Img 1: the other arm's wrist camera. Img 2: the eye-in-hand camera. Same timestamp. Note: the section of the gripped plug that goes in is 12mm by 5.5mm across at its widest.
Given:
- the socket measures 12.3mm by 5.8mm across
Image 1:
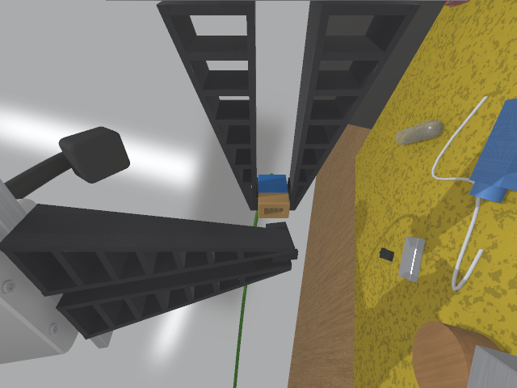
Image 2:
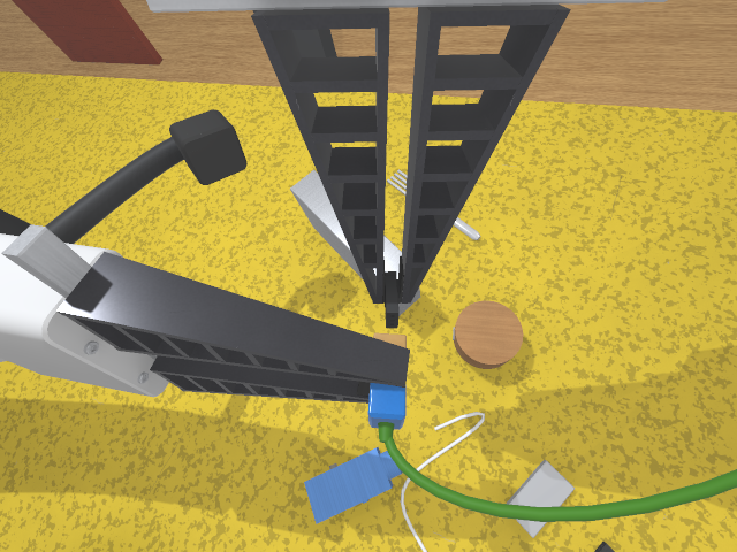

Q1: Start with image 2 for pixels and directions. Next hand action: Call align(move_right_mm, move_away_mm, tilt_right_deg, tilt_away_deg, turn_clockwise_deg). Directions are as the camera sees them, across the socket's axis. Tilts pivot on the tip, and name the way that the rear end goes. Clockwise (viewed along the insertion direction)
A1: align(-0.9, -0.5, 5, -9, 0)
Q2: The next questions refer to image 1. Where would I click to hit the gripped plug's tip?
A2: (275, 225)
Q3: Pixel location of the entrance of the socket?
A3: (273, 211)
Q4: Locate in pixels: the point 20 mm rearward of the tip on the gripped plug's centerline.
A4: (283, 251)
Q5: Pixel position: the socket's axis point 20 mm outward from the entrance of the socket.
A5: (275, 236)
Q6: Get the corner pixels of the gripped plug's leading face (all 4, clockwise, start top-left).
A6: (265, 223), (285, 221), (285, 227), (265, 230)
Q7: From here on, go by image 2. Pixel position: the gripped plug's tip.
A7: (392, 320)
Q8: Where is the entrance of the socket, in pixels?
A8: (389, 343)
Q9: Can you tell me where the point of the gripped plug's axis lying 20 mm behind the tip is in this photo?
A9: (390, 286)
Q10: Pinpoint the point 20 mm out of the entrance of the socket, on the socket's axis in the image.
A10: (390, 302)
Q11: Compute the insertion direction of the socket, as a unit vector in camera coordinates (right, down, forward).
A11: [-0.07, 0.82, -0.57]
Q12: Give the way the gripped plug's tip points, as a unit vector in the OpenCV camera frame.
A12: [0.00, 0.72, -0.69]
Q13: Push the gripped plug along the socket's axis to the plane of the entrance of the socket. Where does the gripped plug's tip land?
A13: (391, 344)
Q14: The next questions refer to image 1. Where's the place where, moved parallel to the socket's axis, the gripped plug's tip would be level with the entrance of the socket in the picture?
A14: (274, 212)
